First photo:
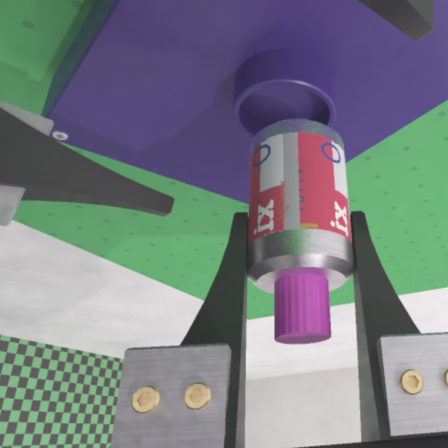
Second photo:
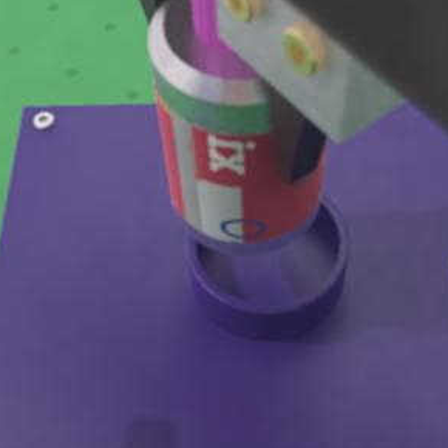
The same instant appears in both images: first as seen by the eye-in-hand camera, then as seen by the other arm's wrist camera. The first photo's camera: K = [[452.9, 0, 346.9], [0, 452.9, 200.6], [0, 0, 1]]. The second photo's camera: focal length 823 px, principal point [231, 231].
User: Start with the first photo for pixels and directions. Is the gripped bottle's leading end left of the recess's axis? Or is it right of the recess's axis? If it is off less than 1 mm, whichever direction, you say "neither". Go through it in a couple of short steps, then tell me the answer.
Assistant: Leading end at [297, 142], recess at [285, 116]
Gap along the axis ≈ 9.9 mm
Pushed straight in, it lands at [296, 112]
Its miss has a component of 11.9 px right
Scale that way ≈ 3.73 px/mm
Offset = 11.9 / 3.73 = 3.2 mm
=> right
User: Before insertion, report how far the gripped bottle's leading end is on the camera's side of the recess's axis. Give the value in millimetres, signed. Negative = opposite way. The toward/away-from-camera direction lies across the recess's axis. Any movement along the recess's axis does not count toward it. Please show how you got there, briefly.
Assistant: The first photo: leading end at [297, 142], recess at [285, 116]
The second photo: leading end at [246, 200], recess at [267, 239]
Let g be the gap along the axis, d the offset away from the first photo's camera, and s the offset to the right in the first photo
s ≈ 3.2 mm
In the first photo it looks 6.5 mm out along the axis: 0.78 g + 0.63 d - 0.01 s = 6.5
In the second photo it looks -3.5 mm across the axis (right is positive): 0.75 d - 0.66 s = -3.5
Solving: g = 9.9 mm, d = -1.9 mm
=> 1.9
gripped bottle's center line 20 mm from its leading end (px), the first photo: [299, 211]
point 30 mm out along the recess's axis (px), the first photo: [286, 215]
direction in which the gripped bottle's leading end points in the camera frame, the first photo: [-0.07, -0.88, 0.47]
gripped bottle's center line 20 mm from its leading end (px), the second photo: [244, 117]
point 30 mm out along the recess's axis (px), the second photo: [269, 123]
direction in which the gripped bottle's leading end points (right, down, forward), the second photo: [0.03, 0.55, 0.84]
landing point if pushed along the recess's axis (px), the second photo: [247, 233]
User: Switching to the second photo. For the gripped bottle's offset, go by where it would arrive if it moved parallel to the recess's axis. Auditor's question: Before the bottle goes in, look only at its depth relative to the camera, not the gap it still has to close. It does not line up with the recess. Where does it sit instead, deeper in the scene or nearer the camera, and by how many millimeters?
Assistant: Deeper in the scene, 1.3 mm
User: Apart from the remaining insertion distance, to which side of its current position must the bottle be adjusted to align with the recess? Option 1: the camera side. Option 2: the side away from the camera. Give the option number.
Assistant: 1
